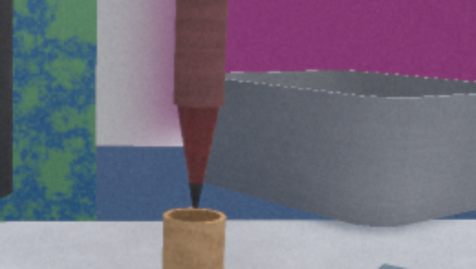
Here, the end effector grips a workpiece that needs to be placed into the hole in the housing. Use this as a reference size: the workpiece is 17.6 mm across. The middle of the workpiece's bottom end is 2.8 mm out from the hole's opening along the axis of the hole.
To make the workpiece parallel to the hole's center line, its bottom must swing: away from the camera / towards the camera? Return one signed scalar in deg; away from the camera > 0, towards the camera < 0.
0

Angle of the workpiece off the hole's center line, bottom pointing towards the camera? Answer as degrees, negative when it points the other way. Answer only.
0

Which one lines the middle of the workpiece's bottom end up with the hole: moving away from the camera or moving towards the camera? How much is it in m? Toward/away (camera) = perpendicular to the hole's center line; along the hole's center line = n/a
Hard to tell from this view: probably between 0.005 m towards and 0.007 m away. I'd look again from closer, or from another side.
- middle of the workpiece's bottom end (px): (195, 208)
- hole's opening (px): (194, 215)
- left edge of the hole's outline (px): (168, 214)
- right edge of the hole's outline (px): (220, 216)
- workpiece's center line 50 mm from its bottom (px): (199, 66)
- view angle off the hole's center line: 76°
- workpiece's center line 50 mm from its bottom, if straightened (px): (200, 66)
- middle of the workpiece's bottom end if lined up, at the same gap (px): (195, 207)
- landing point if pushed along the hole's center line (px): (194, 215)
